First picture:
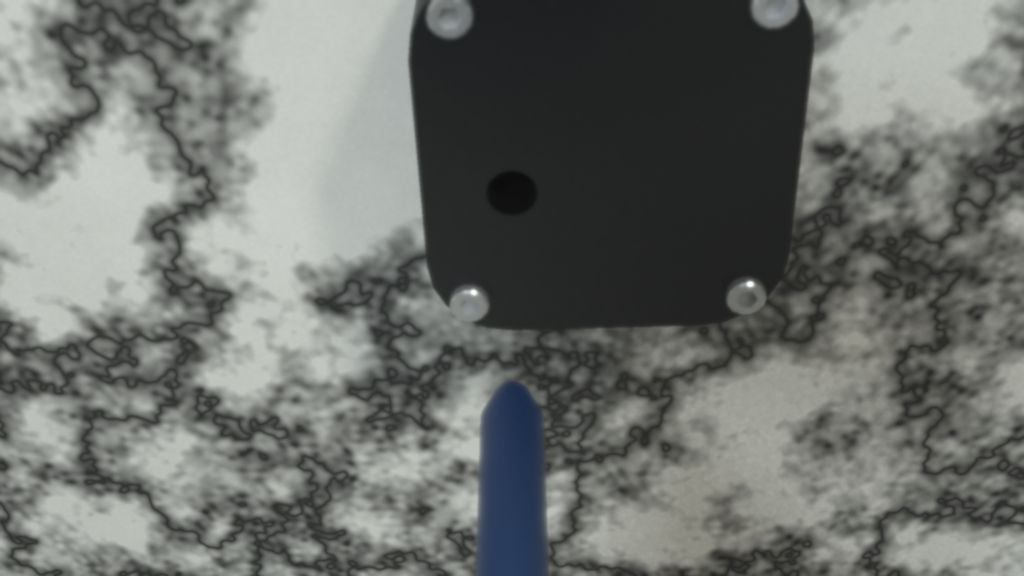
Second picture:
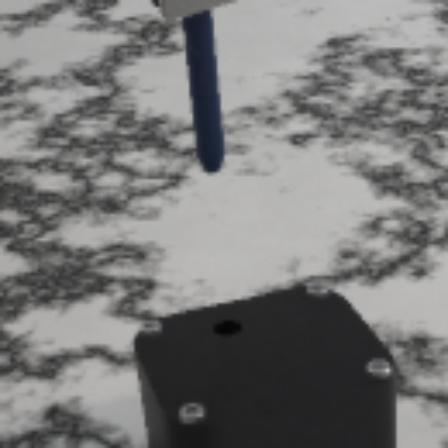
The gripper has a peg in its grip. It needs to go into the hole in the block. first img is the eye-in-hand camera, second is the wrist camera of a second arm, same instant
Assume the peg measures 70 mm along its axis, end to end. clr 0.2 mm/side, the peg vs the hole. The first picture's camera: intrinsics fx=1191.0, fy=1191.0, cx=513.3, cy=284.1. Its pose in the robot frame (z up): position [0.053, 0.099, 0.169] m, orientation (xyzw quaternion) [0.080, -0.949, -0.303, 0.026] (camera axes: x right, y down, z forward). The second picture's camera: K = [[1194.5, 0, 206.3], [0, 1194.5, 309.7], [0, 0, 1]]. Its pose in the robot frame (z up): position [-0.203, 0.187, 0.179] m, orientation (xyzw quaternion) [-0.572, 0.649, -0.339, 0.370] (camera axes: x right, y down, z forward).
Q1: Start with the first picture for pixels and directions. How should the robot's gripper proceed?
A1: It's lined up and straight, so push it straight in.
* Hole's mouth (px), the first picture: [511, 193]
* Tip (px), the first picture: [512, 394]
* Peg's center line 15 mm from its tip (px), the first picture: [512, 500]
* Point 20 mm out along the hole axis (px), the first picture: [511, 281]
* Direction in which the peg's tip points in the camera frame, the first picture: [0.00, -0.58, 0.82]
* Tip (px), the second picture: [212, 170]
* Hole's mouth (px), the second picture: [227, 328]
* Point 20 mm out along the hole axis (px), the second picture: [219, 253]
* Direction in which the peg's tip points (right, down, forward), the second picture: [0.09, 0.86, 0.50]
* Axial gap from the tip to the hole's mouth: 41 mm
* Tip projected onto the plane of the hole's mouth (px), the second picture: [228, 328]
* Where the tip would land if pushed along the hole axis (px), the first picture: [512, 192]
